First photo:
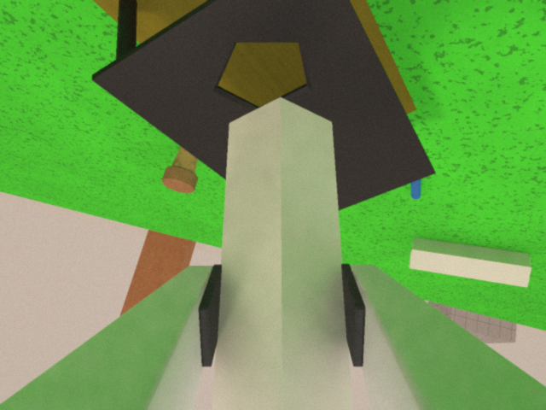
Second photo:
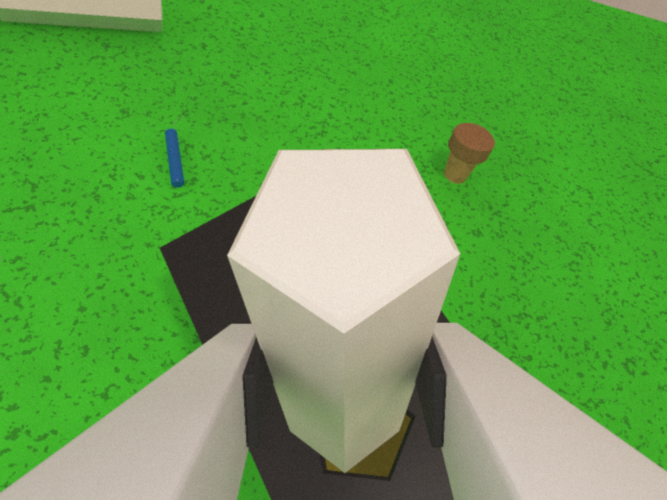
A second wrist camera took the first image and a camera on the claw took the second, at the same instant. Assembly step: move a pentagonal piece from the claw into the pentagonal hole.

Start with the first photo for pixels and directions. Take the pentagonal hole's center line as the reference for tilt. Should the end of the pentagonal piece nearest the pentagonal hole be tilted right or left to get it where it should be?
left
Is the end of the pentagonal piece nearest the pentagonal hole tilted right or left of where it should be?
right
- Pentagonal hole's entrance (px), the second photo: (360, 428)
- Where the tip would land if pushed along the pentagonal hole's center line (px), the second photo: (354, 430)
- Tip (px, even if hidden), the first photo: (280, 130)
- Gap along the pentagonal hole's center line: 18.3 mm
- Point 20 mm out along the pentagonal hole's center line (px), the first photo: (275, 137)
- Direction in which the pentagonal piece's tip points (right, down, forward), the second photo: [0.02, 0.51, 0.86]
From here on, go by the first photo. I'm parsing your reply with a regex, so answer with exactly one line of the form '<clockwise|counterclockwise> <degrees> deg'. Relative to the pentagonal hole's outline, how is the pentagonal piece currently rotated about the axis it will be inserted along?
clockwise 29 deg
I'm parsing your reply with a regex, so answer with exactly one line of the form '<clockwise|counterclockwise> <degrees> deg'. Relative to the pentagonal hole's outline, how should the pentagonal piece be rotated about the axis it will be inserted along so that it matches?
counterclockwise 29 deg
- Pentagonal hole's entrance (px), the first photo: (264, 77)
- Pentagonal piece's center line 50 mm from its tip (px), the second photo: (343, 324)
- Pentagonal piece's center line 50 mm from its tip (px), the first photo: (282, 344)
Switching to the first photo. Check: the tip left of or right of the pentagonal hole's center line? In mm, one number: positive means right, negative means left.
1.6
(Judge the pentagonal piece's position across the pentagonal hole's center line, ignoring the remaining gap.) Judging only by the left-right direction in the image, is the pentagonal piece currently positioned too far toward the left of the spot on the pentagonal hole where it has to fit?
No
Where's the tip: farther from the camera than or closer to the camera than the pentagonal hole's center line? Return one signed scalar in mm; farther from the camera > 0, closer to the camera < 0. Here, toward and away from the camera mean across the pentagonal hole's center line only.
-0.3
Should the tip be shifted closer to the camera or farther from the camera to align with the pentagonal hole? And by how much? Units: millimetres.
Farther, 0.3 mm
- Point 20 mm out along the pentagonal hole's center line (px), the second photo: (350, 410)
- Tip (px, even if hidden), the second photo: (344, 414)
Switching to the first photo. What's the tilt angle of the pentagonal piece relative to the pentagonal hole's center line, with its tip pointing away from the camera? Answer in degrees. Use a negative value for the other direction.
-1
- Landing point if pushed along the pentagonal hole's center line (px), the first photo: (270, 75)
